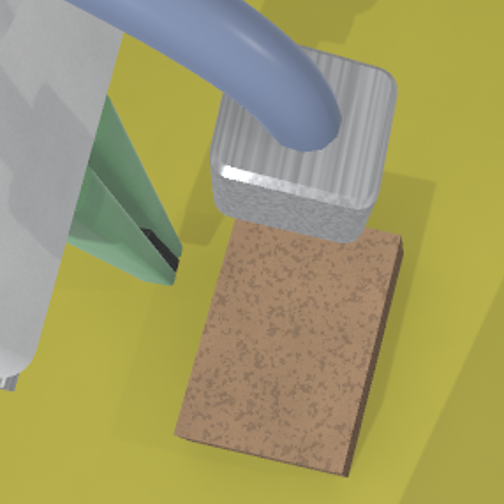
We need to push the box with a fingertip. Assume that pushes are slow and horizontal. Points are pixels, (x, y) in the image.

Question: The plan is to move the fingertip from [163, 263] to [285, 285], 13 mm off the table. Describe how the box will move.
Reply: It slides, and turns clockwise by about 20° (seen from above).
